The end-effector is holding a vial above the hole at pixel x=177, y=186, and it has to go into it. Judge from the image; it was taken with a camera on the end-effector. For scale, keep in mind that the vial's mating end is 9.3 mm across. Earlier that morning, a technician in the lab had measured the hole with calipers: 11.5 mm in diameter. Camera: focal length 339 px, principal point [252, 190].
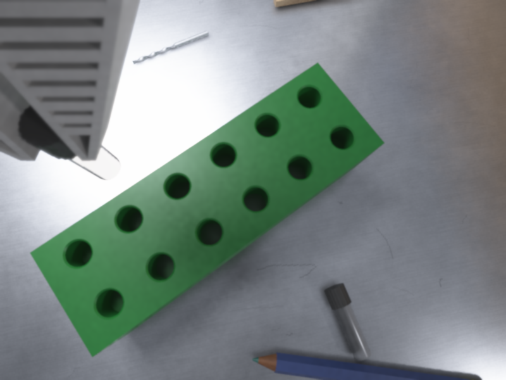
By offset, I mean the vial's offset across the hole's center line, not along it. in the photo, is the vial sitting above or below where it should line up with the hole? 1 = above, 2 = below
2
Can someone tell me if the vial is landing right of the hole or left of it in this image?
It's landing left of it.
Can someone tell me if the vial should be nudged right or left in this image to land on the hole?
It should be nudged right.
